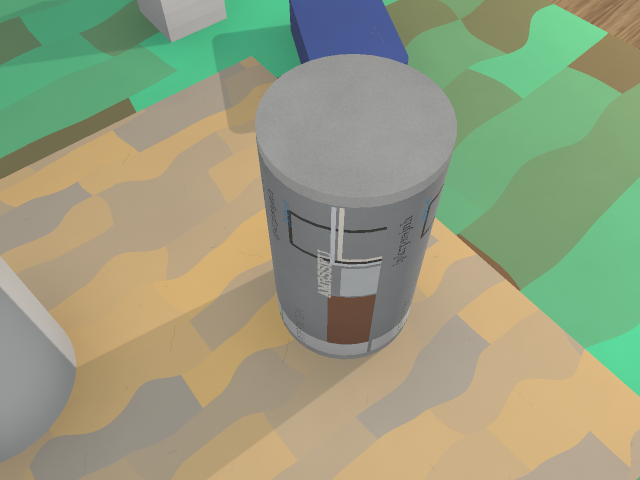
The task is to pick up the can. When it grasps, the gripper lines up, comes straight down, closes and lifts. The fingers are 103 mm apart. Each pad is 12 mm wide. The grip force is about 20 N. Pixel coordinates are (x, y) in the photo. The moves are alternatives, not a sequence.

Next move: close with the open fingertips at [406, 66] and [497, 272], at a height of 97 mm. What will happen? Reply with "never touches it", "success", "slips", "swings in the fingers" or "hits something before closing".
slips

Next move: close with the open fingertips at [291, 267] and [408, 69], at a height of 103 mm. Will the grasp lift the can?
Yes

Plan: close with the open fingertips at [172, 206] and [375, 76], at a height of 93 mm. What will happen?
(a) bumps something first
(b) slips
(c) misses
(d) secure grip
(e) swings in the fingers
b

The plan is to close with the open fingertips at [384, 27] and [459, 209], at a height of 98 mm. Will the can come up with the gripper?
No.

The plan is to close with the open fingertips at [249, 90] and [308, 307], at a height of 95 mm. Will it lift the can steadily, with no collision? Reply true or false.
false

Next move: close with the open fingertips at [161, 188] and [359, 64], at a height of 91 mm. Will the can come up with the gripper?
No.

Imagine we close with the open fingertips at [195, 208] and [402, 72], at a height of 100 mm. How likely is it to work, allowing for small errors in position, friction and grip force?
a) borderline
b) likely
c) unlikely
a
